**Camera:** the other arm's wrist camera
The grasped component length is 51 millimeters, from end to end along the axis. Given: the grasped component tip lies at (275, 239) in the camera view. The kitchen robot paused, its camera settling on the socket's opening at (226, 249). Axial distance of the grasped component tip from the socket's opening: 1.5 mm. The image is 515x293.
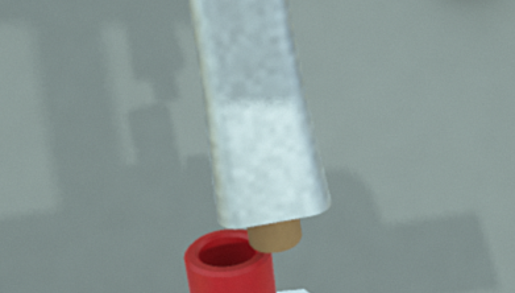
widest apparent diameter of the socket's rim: 58 px
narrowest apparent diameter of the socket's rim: 30 px
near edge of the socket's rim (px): (227, 265)
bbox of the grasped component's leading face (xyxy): [249, 225, 302, 253]
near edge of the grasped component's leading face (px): (278, 253)
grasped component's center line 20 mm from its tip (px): (244, 53)
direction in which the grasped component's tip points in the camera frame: [0.21, 0.90, 0.38]
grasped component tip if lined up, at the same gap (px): (225, 236)
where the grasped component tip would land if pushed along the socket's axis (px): (277, 252)

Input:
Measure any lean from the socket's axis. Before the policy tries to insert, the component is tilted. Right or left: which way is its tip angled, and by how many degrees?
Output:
Right, 3 degrees

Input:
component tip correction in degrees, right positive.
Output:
-3

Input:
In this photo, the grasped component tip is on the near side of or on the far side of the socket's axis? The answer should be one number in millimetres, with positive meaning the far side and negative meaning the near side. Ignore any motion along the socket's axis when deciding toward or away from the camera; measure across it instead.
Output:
-1.6

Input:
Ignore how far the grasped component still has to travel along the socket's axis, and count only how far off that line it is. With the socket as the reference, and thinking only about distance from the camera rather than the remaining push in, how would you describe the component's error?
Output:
Closer to the camera than the target
